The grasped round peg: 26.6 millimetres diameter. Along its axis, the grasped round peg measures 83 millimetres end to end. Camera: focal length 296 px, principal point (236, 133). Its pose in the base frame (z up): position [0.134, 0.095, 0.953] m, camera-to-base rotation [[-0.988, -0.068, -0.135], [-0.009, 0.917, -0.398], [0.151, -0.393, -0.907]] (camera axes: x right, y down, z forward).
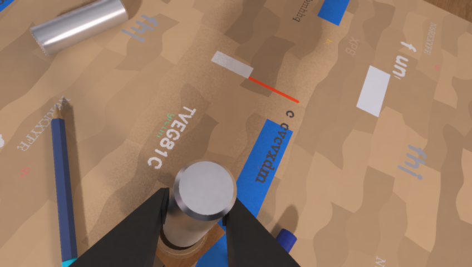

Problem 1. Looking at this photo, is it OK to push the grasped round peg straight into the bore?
No. Swing the grasped round peg's rear end 7° left and 5° down in the image, pivoting on its leading end. Shift the grasped round peg 1.9 mm left. Then guide it straight in.
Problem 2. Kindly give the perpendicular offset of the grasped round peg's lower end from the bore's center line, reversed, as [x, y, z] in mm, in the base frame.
[1.9, 0.2, 0.0]
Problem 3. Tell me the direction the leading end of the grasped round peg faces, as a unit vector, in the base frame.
[0.11, 0.08, -0.99]
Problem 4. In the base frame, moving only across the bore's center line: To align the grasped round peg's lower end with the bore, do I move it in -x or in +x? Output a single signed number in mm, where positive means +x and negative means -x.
1.9
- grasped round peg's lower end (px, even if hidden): (183, 225)
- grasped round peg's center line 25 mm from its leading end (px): (188, 217)
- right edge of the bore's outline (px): (203, 226)
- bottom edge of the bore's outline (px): (179, 250)
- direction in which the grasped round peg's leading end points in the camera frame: [-0.26, 0.46, 0.85]
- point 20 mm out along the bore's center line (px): (180, 223)
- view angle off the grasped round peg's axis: 12°
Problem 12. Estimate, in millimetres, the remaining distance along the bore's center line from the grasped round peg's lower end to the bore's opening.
Hard to tell from nearly end-on: about 0 to 16 mm. A look from the side would settle it.
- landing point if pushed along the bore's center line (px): (183, 226)
